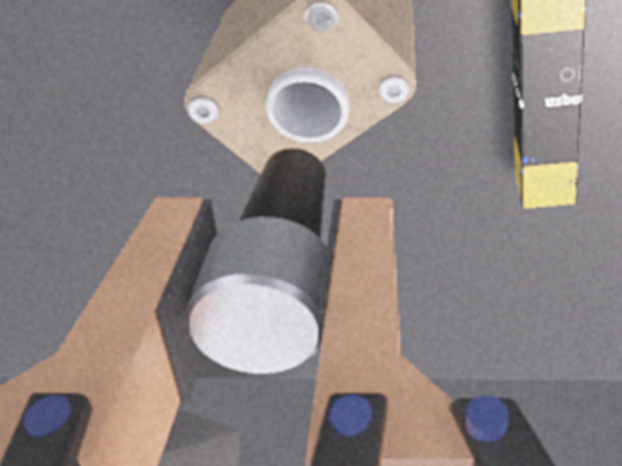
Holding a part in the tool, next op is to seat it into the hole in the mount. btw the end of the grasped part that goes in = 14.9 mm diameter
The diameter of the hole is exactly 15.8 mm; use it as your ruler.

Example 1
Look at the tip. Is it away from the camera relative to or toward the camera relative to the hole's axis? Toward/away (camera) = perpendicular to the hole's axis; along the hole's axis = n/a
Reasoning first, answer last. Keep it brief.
Tip at (295,173), hole at (307,110)
Gap along the axis ≈ 20.2 mm
Pushed straight in, it lands at (306,114)
Its miss has a component of 4.2 px away from the camera
Scale that way ≈ 3.6 px/mm
Offset = 4.2 / 3.6 = 1.2 mm
Final answer: Away
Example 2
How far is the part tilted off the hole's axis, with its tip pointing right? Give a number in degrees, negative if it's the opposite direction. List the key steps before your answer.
Tip at (295,173)
30 mm back along its center line: (266,283)
If it were straight, that would be at (271,292)
The difference has a component of 6.4 px left
At about 6.26 px/mm, that's 6.4 / 6.26 = 1.0 mm
Its rear end leans asin(1.0 / 30) = 2° that way, so its tip points right
Final answer: 2
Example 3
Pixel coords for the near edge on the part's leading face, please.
(300,148)
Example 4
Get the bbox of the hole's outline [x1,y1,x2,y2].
[272, 81, 342, 138]
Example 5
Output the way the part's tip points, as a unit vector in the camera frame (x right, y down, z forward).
[0.00, -0.51, 0.86]
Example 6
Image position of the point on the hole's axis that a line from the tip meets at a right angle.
(295,168)
